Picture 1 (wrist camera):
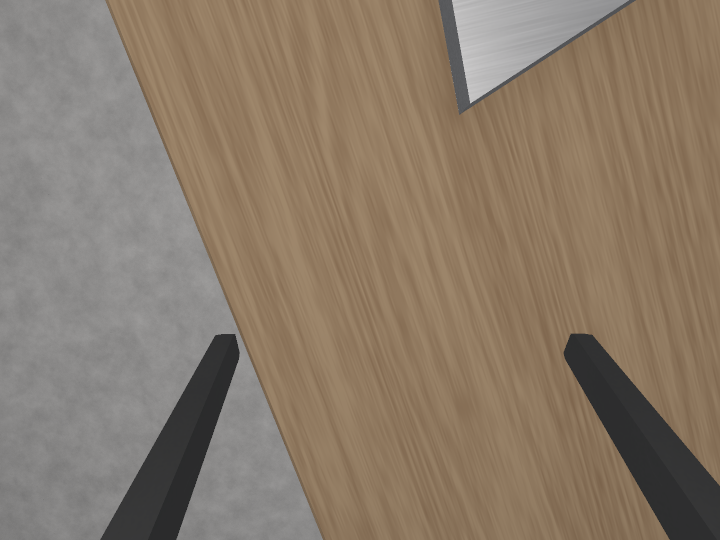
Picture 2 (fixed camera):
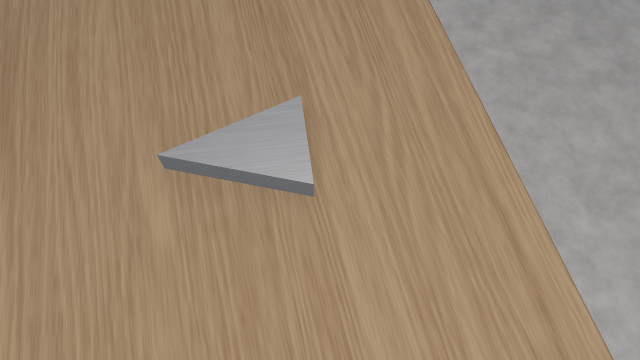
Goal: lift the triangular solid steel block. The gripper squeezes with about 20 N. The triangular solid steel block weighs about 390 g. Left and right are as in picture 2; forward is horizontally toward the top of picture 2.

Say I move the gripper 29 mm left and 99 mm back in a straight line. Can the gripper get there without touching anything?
Yes.
